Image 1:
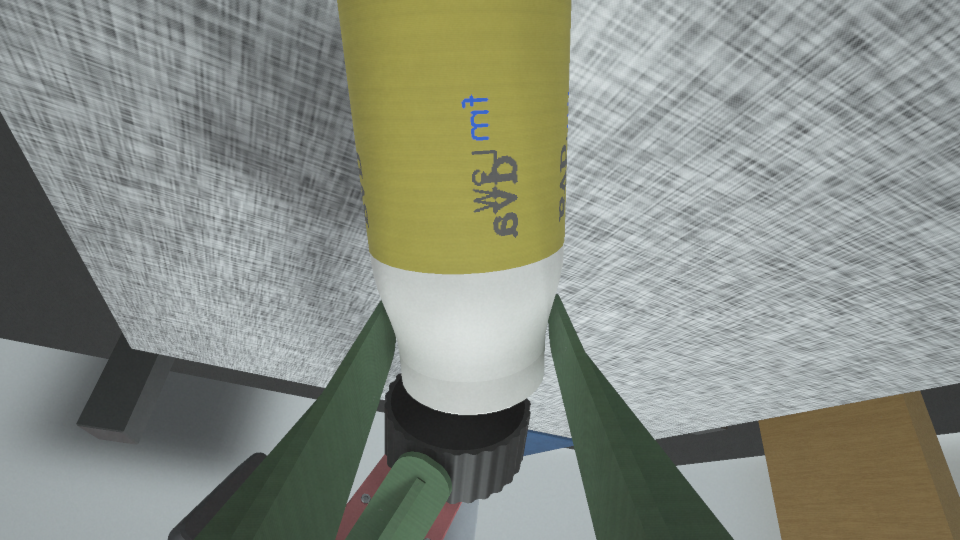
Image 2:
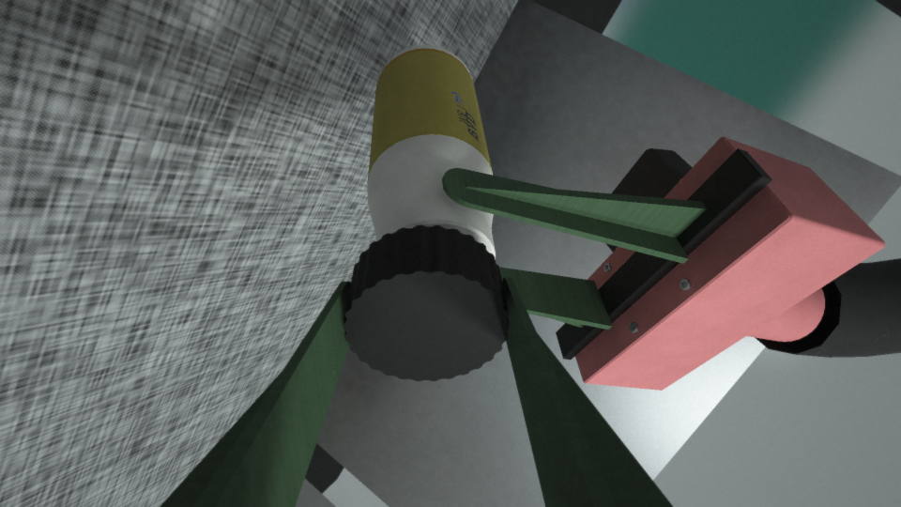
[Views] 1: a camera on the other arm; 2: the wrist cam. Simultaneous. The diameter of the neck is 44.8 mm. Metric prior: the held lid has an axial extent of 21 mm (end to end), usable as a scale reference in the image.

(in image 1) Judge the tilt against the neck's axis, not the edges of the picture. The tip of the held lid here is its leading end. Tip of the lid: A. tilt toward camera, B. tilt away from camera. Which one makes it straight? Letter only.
B
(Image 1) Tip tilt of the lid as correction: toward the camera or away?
As correction, the tip should be tilted 5° away from the camera.
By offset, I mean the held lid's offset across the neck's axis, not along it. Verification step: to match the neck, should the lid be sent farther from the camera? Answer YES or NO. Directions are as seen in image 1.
NO
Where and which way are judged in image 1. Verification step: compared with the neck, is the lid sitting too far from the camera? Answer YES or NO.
YES
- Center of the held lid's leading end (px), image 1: [458, 398]
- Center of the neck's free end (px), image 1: [473, 370]
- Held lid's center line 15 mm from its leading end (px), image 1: [455, 431]
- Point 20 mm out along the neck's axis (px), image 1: [475, 422]
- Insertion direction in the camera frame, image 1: [-0.04, -0.93, -0.36]
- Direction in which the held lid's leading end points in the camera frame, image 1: [0.09, -0.90, -0.43]
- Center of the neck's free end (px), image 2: [435, 265]
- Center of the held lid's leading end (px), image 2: [427, 284]
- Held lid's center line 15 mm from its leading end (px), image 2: [427, 318]
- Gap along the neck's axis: 14.8 mm
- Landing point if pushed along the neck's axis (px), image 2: [425, 252]
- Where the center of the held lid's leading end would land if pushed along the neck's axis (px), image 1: [456, 361]
